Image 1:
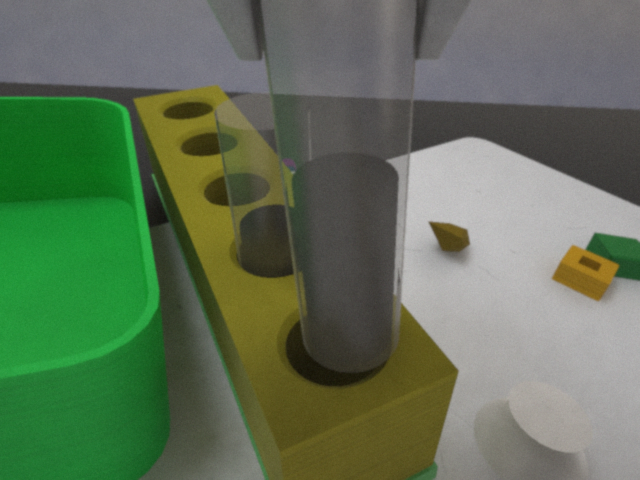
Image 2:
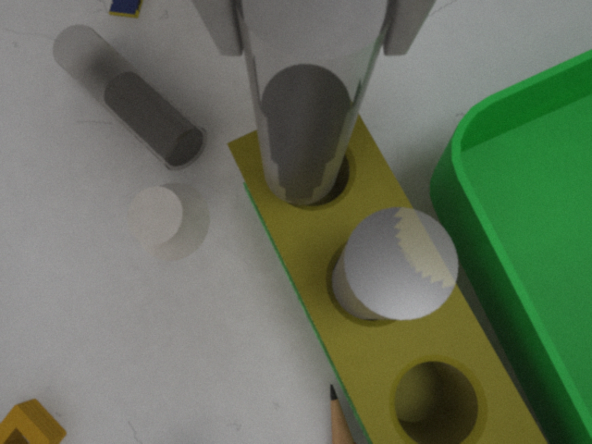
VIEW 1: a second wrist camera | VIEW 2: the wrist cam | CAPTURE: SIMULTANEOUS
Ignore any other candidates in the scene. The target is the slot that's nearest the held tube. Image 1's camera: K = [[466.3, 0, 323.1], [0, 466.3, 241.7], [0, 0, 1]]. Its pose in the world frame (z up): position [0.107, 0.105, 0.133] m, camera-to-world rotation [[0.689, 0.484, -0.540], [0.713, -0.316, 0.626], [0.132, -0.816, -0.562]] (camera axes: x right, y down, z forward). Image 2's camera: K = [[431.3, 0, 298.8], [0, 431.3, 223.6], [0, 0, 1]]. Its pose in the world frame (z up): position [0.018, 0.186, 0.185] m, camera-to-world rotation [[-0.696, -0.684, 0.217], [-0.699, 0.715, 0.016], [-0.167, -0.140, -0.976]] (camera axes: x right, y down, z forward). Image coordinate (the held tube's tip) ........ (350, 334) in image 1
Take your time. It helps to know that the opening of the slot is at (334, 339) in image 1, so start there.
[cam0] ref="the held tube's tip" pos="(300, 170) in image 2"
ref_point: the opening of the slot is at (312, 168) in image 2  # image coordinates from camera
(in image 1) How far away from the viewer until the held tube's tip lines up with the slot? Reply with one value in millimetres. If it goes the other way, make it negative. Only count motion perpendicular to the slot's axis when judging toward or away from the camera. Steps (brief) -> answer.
Image 1: leading end at (350, 334), slot at (334, 339)
Image 2: leading end at (300, 170), slot at (312, 168)
Let g be the gap along the axis, d the offset away from image 1's camera, and s the offset to the right in image 1
s ≈ 4.1 mm
In image 1 it looks 1.1 mm out along the axis: 0.64 g + 0.77 d - 0.02 s = 1.1
In image 2 it looks -0.6 mm out along the axis: 0.33 g - 0.94 d + 0.01 s = -0.6
Solving: g = 0.7 mm, d = 0.9 mm
Final answer: -0.9
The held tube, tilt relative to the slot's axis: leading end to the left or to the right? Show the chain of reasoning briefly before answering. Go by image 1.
Leading end at (350, 334)
50 mm back along its center line: (343, 154)
If it were straight, that would be at (357, 154)
The difference has a component of 13.9 px to the left
At about 5.48 px/mm, that's 13.9 / 5.48 = 2.5 mm
Its back end leans asin(2.5 / 50) = 3° that way, so its leading end points to the right
Final answer: right
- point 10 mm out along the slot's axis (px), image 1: (334, 311)
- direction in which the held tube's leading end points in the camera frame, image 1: [0.06, 0.78, 0.62]
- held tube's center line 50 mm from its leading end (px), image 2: (306, 93)
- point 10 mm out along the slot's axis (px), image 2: (313, 157)
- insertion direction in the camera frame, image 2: [0.03, 0.21, 0.98]
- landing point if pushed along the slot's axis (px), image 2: (300, 171)
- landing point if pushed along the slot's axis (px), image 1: (350, 336)
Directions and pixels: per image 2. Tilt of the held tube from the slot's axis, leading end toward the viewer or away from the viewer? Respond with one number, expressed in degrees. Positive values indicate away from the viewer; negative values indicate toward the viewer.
0
